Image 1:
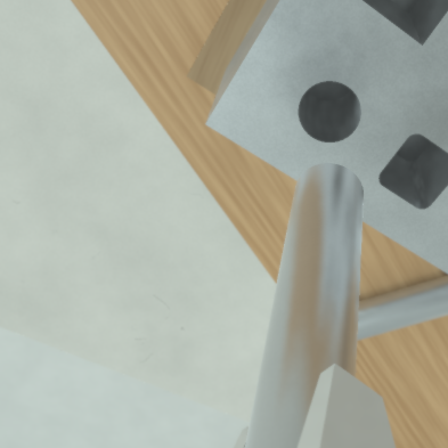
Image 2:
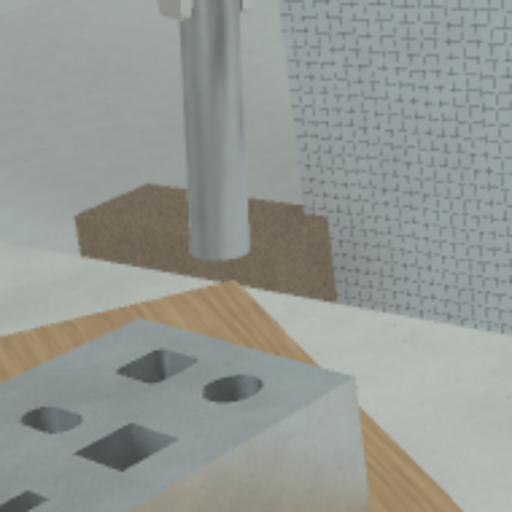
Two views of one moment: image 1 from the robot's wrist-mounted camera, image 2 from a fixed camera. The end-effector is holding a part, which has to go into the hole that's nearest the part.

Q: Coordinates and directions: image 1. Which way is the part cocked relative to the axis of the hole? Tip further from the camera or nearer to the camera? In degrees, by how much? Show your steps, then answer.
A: Tip at (329,194)
50 mm back along its center line: (315,307)
If it were straight, that would be at (330,294)
The difference has a component of 13.4 px further from the camera
At about 3.63 px/mm, that's 13.4 / 3.63 = 3.7 mm
Its tail end leans asin(3.7 / 50) = 4° that way, so its tip points nearer to the camera
=> Nearer, 4°

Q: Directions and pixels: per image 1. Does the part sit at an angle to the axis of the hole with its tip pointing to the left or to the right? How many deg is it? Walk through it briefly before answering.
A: Tip at (329,194)
50 mm back along its center line: (315,307)
If it were straight, that would be at (330,294)
The difference has a component of 15.2 px to the left
At about 4.44 px/mm, that's 15.2 / 4.44 = 3.4 mm
Its tail end leans asin(3.4 / 50) = 4° that way, so its tip points to the right
=> Right, 4°

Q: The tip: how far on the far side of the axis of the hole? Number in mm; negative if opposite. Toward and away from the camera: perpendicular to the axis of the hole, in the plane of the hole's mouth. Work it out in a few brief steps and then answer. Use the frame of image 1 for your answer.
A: Image 1: tip at (329,194), hole at (329,112)
Image 2: tip at (220,251), hole at (232,388)
Let g be the gap along the axis, d the offset away from image 1's camera, and s the offset to the right in image 1
s ≈ -0.6 mm
In image 1 it looks 22.1 mm out along the axis: 0.34 g + 0.94 d = 22.1
In image 2 it looks 45.2 mm out along the axis: 0.91 g + 0.4 d + 0.1 s = 45.2
Solving: g = 46.9 mm, d = 6.6 mm
=> 6.6

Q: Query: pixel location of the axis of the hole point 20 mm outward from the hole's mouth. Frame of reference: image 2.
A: (224,333)

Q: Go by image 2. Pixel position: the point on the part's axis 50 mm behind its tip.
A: (213,104)

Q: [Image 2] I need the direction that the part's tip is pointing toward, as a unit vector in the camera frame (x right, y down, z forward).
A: [0.01, 0.98, 0.20]

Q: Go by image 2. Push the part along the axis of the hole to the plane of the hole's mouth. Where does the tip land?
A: (237,379)

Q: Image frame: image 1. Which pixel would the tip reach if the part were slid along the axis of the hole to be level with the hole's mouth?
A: (328,131)

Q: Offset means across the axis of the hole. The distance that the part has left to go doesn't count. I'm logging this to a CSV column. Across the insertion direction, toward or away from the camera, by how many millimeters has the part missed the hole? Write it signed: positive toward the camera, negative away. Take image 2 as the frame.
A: -6.2

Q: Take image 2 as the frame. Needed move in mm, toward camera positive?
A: 6.2 mm
